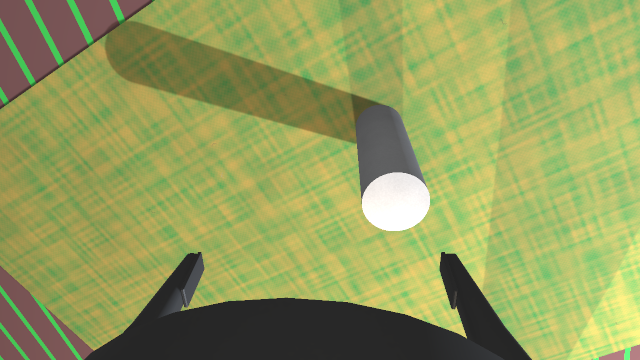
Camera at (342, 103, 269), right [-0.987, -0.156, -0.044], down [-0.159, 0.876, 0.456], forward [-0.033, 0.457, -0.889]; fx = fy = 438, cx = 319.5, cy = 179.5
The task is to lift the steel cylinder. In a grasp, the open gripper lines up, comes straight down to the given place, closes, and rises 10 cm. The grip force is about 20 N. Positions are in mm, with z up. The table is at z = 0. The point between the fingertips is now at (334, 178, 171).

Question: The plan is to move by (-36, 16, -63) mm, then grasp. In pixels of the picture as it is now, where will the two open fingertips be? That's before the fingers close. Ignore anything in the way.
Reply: (327, 211) and (483, 210)

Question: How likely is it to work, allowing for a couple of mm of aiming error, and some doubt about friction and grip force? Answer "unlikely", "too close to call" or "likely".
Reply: unlikely

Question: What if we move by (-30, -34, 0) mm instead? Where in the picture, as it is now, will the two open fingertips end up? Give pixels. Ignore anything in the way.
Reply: (328, 170) and (601, 168)

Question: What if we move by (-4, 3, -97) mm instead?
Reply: (268, 142) and (405, 140)

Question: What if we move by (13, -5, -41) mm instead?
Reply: (200, 173) and (384, 171)

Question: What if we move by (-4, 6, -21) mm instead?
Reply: (233, 237) and (434, 236)
